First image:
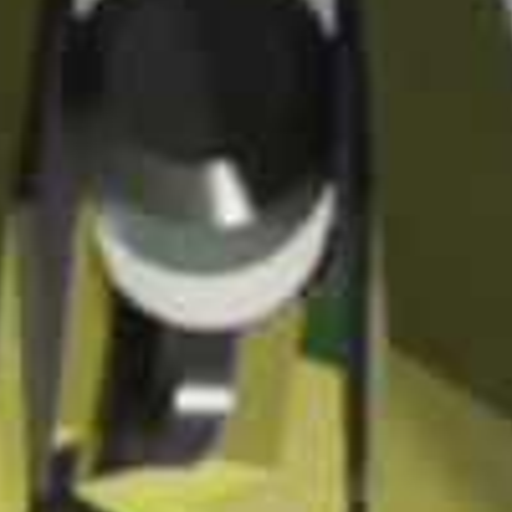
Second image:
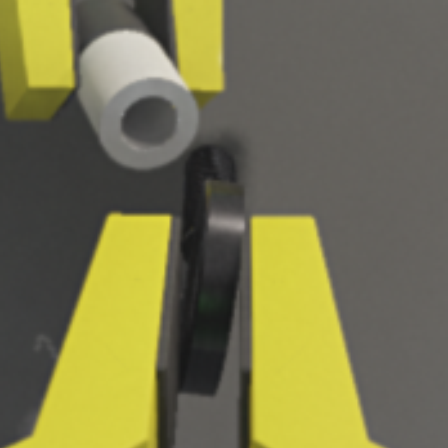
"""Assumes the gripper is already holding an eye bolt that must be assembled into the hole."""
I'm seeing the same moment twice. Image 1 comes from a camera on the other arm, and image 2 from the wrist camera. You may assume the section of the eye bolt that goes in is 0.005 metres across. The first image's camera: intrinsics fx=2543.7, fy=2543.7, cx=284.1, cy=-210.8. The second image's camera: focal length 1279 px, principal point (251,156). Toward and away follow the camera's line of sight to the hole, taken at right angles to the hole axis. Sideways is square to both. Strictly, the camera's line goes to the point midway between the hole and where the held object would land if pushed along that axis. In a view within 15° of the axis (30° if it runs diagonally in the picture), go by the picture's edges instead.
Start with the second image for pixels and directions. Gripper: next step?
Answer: Swing the eye bolt's rear end 14.9° right and 9.8° away from the camera, pivoting on its tip. Move the eye bolt 3 mm left and 2 mm towards the camera. Then guide it straight in.
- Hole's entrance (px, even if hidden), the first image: (210,209)
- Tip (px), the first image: (290,247)
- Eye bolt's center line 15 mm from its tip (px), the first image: (200,292)
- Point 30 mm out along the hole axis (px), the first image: (219,318)
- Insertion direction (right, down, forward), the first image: [0.01, -0.35, -0.94]
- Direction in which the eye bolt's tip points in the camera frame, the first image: [0.32, -0.32, -0.89]
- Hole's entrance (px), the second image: (149,123)
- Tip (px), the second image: (210,165)
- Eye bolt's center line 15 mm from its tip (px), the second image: (209,247)
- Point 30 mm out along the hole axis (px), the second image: (245,288)
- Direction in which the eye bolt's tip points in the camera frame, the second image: [-0.02, -0.46, 0.89]
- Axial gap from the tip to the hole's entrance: 9 mm
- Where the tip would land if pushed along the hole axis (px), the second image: (184,124)
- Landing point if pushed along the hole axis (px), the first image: (293,209)
